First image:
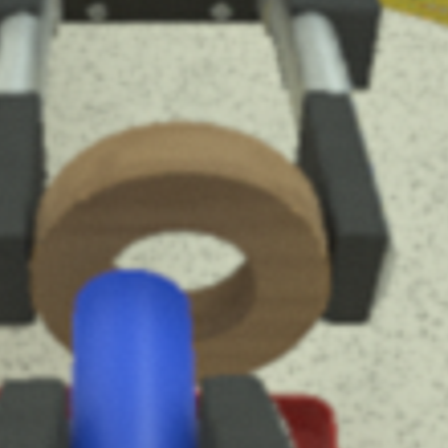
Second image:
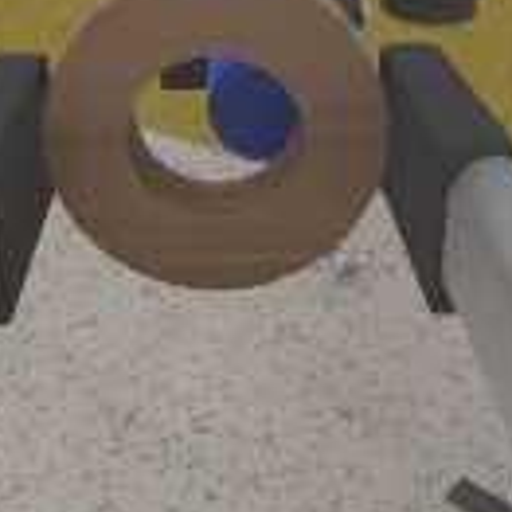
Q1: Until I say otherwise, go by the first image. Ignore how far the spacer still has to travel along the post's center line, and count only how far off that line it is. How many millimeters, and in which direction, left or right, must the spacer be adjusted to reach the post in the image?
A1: 8.4 mm, left
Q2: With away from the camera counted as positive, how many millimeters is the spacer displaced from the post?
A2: -1.2 mm
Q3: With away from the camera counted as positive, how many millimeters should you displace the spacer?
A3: 1.2 mm
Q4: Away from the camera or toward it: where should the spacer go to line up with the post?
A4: Away from it
